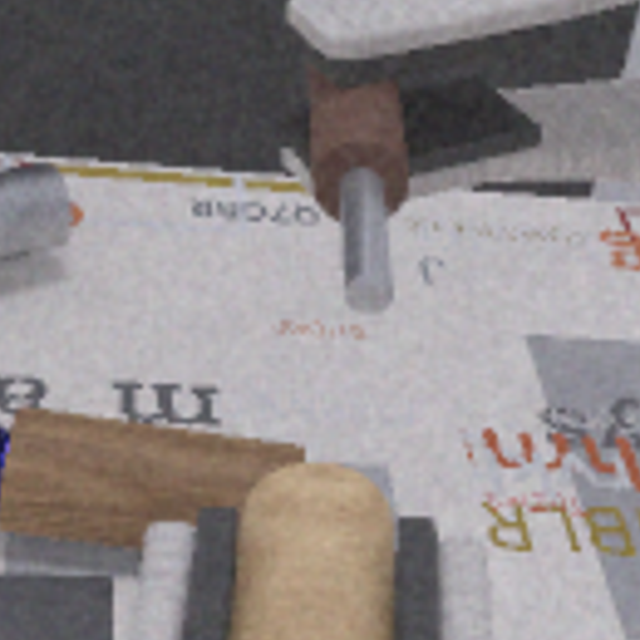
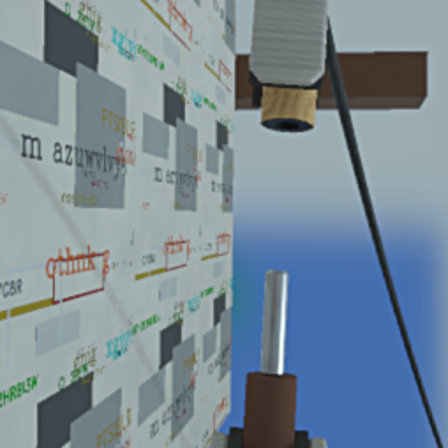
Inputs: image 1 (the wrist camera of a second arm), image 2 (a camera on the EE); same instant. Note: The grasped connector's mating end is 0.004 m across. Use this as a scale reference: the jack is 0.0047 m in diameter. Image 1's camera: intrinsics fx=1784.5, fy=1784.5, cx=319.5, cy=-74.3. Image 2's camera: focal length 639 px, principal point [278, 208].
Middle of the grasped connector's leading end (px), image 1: [369, 299]
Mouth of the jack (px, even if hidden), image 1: [317, 523]
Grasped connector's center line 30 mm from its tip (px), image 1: [355, 119]
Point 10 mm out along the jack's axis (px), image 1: [321, 429]
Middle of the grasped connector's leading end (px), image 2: [277, 270]
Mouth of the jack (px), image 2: [287, 125]
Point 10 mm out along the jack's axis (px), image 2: [283, 178]
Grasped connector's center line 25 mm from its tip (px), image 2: [269, 417]
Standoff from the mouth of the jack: 2.71 cm
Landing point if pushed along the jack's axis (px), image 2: [287, 120]
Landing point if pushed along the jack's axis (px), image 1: [367, 526]
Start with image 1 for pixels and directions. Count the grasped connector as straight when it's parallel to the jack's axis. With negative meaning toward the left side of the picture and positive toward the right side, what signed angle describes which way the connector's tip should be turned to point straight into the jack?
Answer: -3°
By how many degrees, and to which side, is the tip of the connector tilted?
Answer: 3° to the right
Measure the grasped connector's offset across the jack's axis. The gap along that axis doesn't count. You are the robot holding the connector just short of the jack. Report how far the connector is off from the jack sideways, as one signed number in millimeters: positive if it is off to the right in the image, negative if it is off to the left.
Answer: +3.3 mm
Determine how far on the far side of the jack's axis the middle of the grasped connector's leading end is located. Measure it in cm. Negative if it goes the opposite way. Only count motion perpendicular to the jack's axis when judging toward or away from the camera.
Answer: 0.01
